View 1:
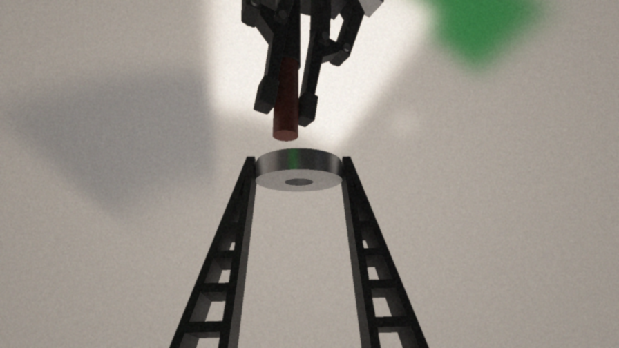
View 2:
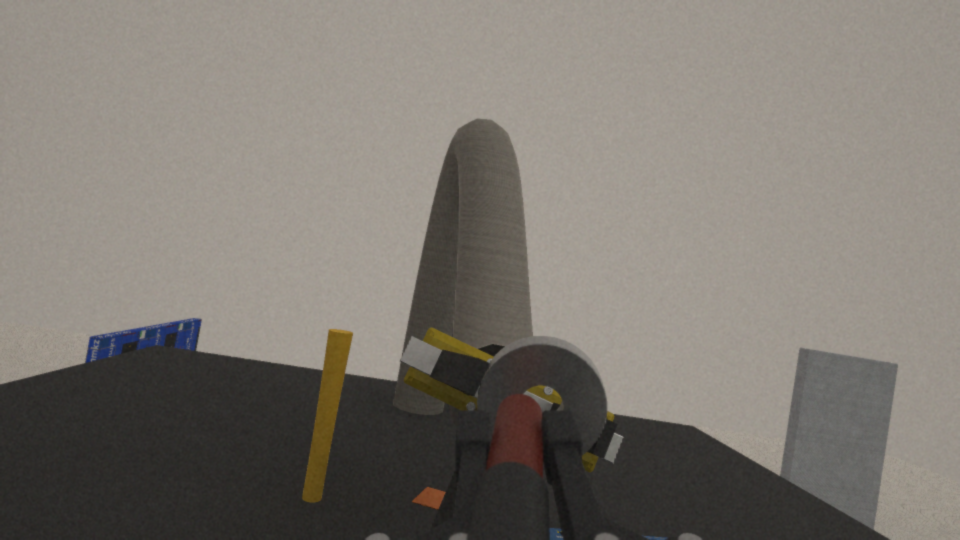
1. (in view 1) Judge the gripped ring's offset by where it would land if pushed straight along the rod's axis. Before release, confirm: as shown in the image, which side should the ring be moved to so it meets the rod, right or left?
Left
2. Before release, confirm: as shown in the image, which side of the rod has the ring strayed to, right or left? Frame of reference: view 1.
Right
